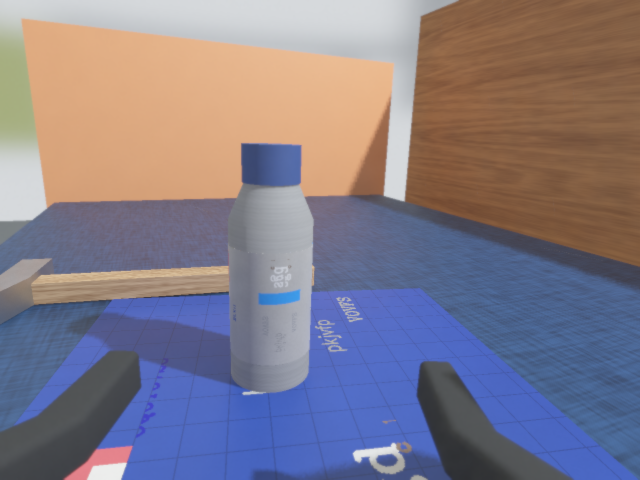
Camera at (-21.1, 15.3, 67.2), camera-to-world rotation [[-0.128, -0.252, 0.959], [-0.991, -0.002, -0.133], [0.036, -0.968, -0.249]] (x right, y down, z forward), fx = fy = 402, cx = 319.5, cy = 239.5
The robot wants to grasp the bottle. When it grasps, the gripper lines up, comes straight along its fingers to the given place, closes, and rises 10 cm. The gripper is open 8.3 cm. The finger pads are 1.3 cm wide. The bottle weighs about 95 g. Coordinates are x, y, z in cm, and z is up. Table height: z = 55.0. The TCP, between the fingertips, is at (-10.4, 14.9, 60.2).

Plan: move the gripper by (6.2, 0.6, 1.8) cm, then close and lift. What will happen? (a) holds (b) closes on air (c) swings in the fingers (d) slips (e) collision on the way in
b
